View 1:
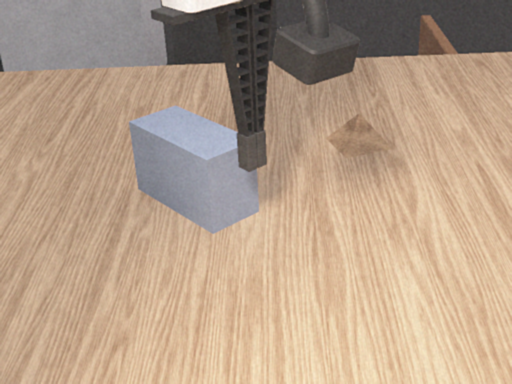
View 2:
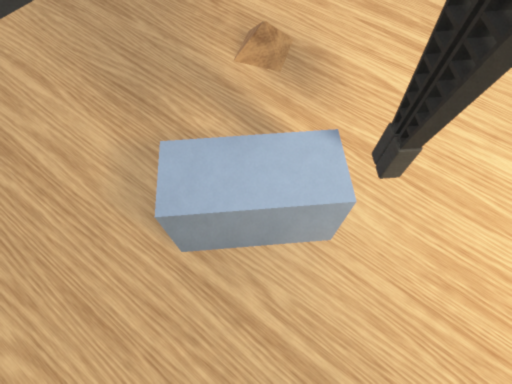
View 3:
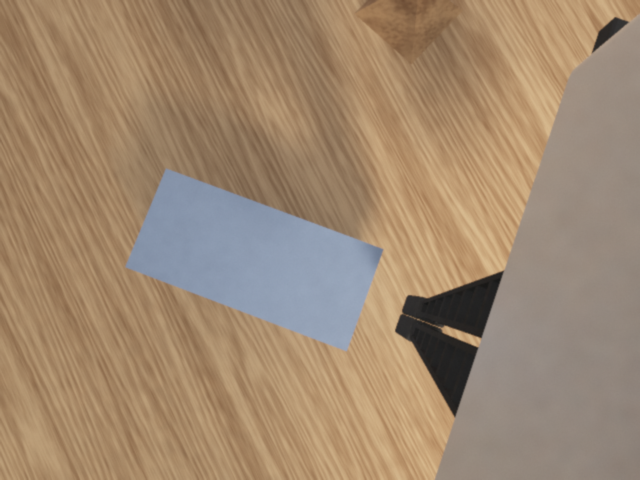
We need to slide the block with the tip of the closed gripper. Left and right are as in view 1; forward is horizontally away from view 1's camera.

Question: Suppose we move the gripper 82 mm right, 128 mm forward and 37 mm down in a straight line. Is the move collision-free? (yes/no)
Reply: yes
